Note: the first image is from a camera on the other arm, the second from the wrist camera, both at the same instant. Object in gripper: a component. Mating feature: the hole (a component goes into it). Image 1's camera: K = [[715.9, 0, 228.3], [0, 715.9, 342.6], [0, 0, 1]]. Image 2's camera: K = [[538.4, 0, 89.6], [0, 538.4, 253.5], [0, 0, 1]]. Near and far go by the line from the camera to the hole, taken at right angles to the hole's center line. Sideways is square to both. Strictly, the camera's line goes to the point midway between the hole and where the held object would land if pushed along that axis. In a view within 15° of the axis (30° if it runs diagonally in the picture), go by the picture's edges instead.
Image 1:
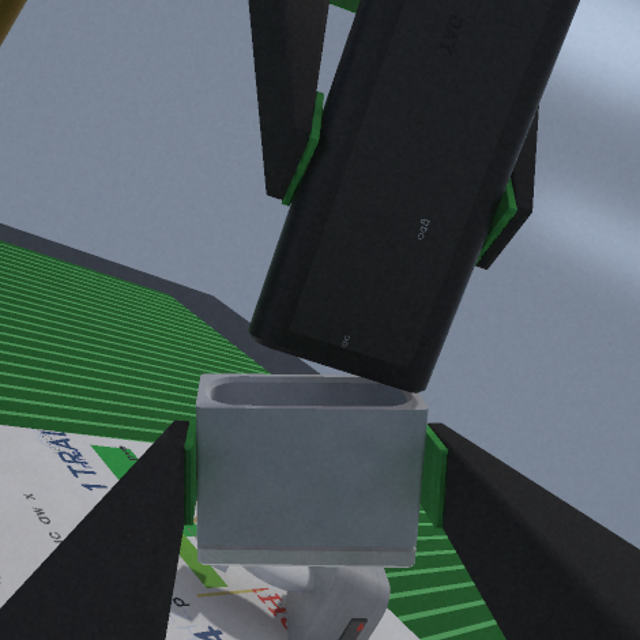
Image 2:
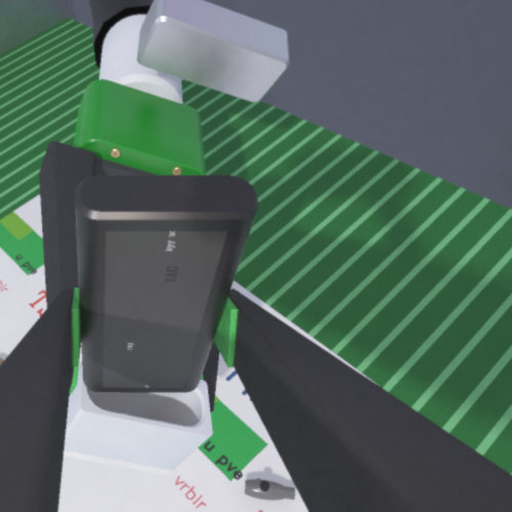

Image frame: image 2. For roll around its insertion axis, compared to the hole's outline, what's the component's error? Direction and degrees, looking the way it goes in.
Counterclockwise 3°
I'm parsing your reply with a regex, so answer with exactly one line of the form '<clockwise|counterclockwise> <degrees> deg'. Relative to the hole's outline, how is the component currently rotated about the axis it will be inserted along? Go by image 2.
counterclockwise 3 deg
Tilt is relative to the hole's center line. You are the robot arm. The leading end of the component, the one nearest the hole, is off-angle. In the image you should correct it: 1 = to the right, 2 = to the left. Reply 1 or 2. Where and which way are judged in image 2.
2
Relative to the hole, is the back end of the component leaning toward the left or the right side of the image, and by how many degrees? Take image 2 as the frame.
Toward the left side, 12 degrees
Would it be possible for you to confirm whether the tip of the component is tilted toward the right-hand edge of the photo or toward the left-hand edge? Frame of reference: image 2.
It is tilted toward the right-hand edge.
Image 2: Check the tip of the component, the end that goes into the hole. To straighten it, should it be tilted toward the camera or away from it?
Toward the camera
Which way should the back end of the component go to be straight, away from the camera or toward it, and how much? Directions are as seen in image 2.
Away from the camera, 14 degrees.
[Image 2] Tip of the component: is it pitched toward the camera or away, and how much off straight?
Away, 14°
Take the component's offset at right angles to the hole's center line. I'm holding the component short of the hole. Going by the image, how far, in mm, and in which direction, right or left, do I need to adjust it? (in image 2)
6.0 mm, right
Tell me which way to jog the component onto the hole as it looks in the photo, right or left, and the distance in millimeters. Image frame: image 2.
Right, 6.0 millimeters
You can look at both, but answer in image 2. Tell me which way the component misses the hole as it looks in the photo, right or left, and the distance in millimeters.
Left, 6.0 millimeters
